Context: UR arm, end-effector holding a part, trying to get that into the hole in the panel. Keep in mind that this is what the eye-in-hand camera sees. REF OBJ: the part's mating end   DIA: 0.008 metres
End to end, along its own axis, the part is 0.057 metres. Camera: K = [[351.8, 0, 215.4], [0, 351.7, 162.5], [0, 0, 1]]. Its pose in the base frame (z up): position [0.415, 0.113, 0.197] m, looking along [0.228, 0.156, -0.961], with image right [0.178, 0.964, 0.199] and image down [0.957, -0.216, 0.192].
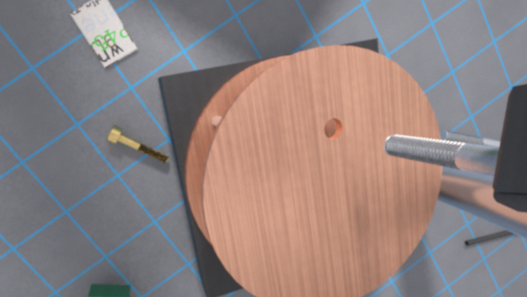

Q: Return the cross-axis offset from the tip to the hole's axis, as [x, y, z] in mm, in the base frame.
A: [-5.3, -6.6, 0.5]
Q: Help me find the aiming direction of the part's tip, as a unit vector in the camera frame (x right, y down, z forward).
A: [-0.23, -0.16, 0.96]
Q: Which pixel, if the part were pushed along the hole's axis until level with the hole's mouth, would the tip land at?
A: (347, 137)
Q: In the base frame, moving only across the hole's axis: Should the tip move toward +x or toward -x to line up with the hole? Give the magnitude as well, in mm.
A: -x, 5 mm
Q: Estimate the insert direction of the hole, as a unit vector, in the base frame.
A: [0.00, -0.07, -1.00]
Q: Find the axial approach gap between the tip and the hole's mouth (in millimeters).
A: 26 mm
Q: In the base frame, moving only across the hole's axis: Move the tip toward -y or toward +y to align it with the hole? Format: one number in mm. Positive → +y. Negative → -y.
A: -7
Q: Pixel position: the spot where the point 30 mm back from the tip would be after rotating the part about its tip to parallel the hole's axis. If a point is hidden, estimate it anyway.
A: (470, 158)
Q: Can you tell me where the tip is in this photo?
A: (392, 145)
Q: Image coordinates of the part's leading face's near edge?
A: (383, 143)
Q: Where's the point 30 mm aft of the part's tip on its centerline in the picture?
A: (467, 157)
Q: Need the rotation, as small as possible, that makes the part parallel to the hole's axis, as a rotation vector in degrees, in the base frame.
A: [-2, 1, 0]
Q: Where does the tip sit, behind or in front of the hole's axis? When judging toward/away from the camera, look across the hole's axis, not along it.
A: Behind
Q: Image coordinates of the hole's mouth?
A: (333, 128)
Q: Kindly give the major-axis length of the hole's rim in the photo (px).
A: 21 px
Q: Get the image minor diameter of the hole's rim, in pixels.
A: 18 px
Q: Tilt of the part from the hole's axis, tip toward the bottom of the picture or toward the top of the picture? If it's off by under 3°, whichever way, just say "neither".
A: neither
